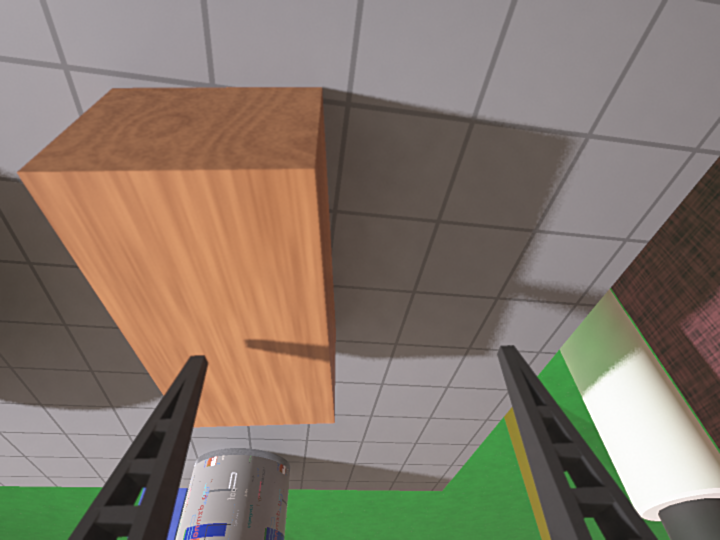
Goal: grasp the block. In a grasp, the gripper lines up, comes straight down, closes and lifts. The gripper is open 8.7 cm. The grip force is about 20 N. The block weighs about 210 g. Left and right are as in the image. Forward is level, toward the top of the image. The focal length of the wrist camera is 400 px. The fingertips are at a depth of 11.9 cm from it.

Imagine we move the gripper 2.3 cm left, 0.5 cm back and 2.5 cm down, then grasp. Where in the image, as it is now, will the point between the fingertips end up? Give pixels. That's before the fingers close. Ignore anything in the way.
[286, 304]

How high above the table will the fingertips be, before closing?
3.1 cm

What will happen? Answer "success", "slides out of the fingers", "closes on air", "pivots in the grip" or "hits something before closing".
hits something before closing

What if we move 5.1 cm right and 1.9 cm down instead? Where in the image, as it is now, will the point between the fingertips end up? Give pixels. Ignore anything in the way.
[503, 302]

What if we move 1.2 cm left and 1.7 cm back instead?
[316, 385]

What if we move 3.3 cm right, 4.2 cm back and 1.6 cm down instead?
[436, 378]

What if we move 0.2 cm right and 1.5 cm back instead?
[361, 381]

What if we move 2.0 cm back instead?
[354, 388]

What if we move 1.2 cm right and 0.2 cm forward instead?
[394, 349]

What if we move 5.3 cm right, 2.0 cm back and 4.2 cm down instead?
[481, 292]

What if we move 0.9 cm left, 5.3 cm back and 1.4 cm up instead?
[330, 472]
